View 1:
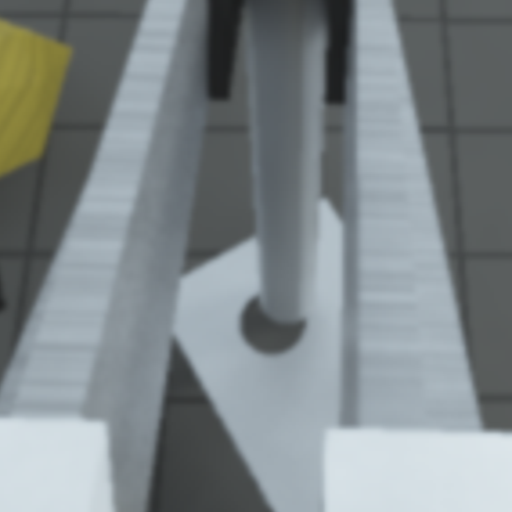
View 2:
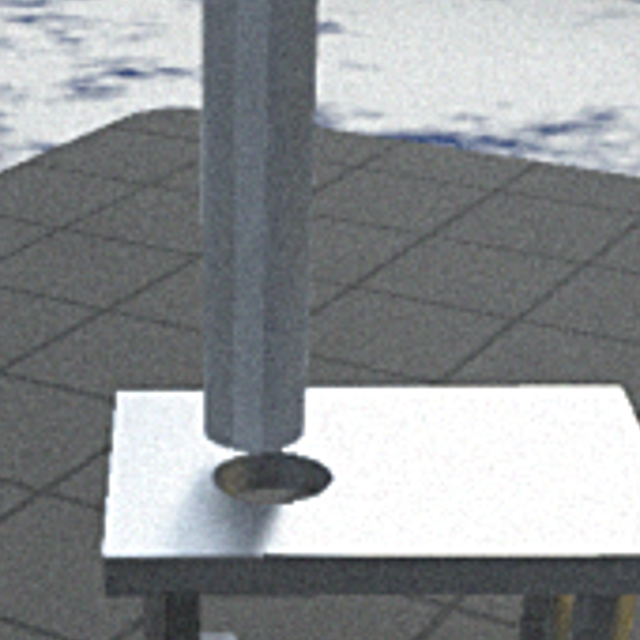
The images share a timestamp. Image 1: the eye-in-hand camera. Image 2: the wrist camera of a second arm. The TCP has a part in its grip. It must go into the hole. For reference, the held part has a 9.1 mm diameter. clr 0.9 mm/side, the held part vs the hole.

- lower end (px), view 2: [254, 430]
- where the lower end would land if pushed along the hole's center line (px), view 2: [254, 458]
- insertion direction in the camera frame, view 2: [0.02, 0.82, 0.57]
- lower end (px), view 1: [287, 296]
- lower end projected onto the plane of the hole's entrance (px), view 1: [287, 302]
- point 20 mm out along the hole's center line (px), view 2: [278, 253]
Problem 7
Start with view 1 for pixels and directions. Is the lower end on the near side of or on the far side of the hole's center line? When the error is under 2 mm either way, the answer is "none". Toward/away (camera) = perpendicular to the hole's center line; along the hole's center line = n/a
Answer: far side
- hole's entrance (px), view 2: [273, 476]
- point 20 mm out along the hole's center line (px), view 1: [271, 272]
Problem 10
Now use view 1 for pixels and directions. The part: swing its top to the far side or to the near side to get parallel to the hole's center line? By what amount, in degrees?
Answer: 0°
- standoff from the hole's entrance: 3 mm
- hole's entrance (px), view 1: [272, 322]
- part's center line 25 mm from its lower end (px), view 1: [287, 230]
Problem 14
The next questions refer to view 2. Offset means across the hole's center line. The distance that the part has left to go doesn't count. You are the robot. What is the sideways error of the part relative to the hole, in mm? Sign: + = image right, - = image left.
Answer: -2 mm
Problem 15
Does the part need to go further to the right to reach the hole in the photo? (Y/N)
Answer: Y
